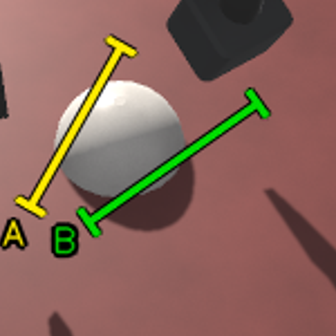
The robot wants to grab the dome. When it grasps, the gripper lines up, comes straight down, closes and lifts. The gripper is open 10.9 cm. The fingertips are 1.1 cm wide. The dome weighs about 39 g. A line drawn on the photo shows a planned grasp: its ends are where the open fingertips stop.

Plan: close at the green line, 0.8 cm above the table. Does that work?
No
